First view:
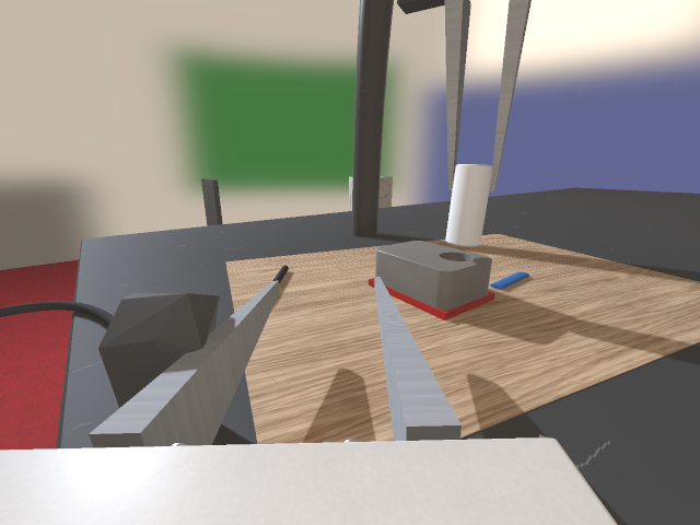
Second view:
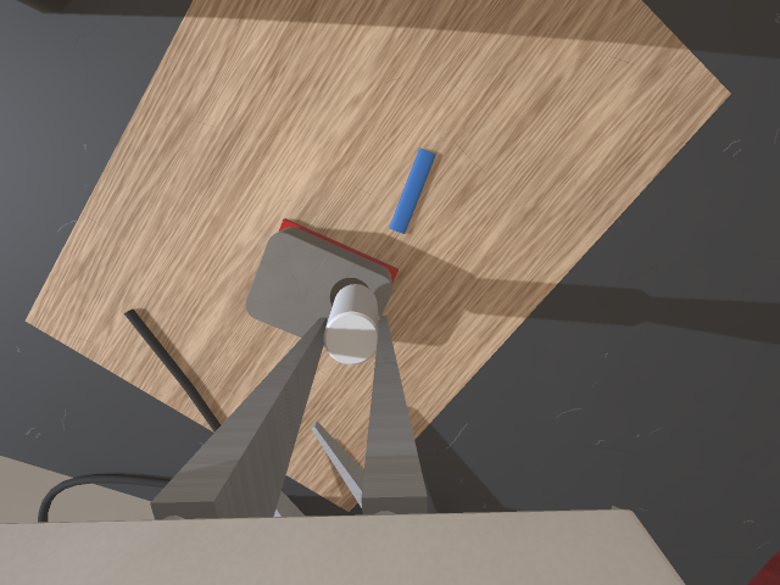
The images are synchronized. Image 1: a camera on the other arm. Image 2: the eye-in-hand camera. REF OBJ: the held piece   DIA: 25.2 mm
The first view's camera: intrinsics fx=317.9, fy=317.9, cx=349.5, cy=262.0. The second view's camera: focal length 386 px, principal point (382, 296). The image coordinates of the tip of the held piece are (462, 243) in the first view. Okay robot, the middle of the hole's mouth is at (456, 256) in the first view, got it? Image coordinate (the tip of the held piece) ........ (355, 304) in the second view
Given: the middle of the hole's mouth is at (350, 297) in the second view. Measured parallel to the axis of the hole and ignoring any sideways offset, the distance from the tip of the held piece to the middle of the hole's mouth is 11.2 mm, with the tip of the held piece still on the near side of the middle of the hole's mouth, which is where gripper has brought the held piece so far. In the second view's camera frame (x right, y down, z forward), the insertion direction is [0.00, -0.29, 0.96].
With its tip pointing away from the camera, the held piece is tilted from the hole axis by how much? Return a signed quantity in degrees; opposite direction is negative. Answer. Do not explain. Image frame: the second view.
+3
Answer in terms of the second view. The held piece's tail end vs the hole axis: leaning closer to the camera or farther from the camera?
closer
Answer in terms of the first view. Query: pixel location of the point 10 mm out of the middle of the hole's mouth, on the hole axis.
(457, 244)
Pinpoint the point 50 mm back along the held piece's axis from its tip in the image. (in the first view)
(472, 175)
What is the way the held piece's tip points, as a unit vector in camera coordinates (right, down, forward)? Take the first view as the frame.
[-0.05, 0.96, 0.28]
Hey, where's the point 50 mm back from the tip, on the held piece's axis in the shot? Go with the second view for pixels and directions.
(352, 333)
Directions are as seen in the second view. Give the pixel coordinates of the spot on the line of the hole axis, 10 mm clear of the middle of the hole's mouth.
(349, 302)
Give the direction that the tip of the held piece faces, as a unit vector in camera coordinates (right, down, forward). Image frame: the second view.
[-0.04, -0.25, 0.97]
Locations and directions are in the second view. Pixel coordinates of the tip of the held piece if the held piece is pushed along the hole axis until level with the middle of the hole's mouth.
(356, 299)
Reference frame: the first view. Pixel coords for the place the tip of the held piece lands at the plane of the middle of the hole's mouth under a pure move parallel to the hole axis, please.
(460, 257)
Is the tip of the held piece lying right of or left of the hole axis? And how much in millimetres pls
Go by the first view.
right, 4 mm
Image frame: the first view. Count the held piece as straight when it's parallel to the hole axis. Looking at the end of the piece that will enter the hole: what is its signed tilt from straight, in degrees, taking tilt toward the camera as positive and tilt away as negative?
2°
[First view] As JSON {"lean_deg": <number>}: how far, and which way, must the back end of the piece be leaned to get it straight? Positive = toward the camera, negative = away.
{"lean_deg": 2}
